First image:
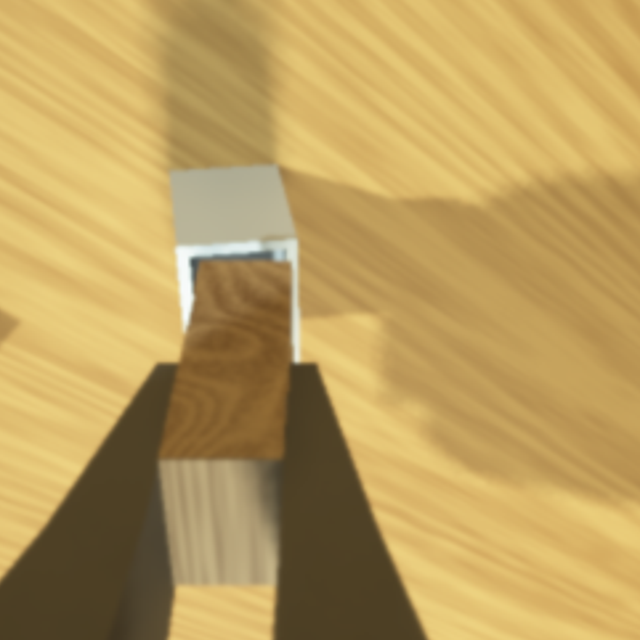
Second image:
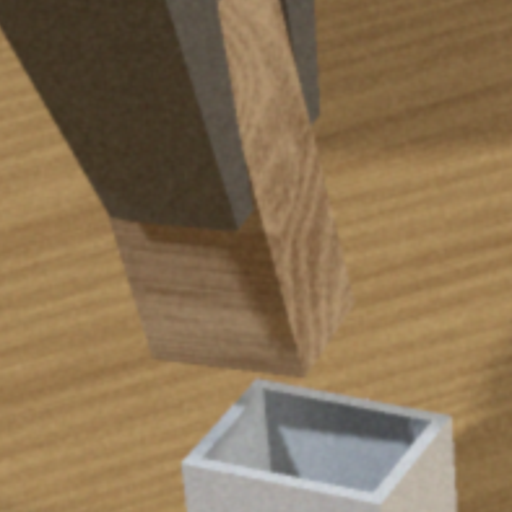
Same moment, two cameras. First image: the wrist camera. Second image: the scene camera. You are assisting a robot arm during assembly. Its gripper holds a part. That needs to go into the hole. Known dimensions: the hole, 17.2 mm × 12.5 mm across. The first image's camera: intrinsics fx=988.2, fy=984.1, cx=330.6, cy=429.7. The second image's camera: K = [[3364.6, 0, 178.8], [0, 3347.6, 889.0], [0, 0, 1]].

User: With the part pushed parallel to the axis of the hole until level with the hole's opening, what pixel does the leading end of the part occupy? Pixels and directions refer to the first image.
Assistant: (240, 272)
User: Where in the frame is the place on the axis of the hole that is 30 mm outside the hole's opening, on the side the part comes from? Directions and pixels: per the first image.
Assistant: (268, 463)
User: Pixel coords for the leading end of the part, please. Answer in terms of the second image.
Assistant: (253, 331)
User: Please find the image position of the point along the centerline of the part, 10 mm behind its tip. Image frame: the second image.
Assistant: (228, 241)
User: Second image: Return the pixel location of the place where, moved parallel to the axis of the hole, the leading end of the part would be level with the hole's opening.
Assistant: (263, 427)
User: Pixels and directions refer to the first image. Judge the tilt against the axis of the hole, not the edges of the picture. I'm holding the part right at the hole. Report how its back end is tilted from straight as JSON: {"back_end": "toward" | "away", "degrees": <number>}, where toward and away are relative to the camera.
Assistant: {"back_end": "toward", "degrees": 5}
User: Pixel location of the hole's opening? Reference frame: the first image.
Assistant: (241, 309)
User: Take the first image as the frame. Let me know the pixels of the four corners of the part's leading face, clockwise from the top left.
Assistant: (200, 260), (292, 260), (294, 371), (208, 371)
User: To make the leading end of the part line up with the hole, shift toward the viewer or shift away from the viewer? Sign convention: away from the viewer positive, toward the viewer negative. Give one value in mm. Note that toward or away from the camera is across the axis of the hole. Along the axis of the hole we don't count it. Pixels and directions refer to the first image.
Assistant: 5.5
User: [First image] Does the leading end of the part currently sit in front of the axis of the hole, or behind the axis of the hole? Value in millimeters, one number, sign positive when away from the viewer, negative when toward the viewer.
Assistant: -5.5
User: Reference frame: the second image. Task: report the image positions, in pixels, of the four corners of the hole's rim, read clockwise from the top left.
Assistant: (262, 388), (432, 421), (373, 493), (201, 458)
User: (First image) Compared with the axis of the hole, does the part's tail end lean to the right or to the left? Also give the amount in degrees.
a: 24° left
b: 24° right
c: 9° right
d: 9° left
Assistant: d
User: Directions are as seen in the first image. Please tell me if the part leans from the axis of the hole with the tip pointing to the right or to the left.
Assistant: Right
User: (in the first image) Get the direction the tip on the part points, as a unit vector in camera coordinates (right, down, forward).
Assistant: [-0.01, -0.60, 0.80]
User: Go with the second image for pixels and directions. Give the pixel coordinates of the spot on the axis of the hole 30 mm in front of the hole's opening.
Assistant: (291, 141)
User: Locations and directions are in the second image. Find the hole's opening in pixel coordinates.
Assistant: (316, 439)
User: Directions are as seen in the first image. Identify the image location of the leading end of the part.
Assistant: (249, 317)
